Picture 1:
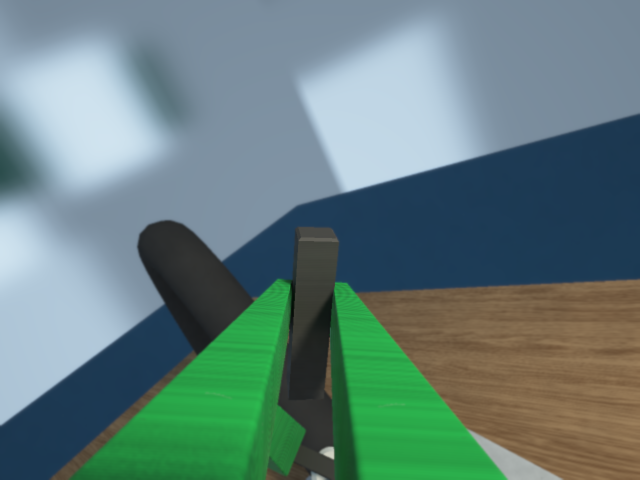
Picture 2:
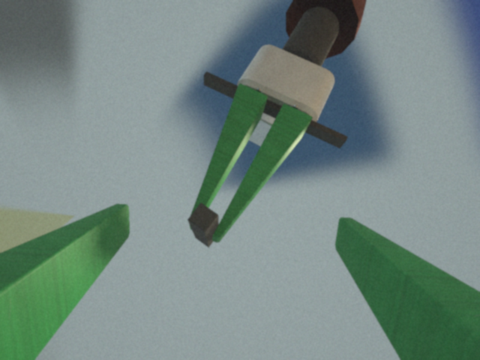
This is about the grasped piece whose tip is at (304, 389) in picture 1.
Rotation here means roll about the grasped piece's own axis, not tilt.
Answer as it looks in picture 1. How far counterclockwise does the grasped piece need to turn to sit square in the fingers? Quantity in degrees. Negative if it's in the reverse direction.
-8
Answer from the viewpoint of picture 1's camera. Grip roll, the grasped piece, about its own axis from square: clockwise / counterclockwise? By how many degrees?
counterclockwise, 8 degrees
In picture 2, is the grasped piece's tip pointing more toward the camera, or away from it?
toward
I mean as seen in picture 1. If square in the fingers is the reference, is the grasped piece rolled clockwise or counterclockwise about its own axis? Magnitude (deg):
counterclockwise, 8 degrees
